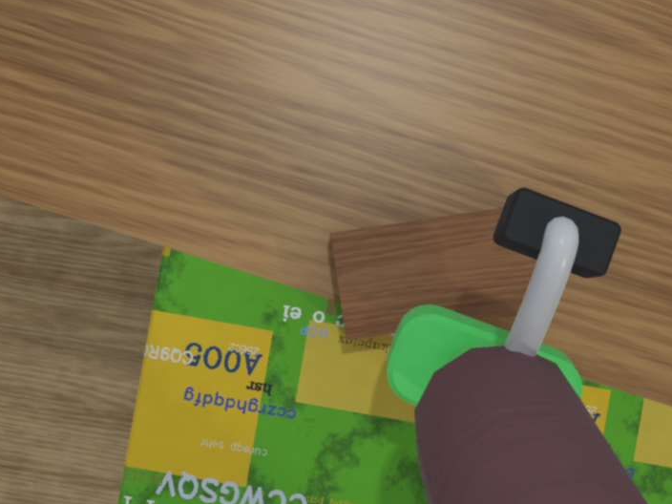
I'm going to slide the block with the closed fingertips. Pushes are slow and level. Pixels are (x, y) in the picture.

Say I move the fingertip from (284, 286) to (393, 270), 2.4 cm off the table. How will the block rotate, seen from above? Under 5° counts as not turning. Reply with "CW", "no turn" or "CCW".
no turn
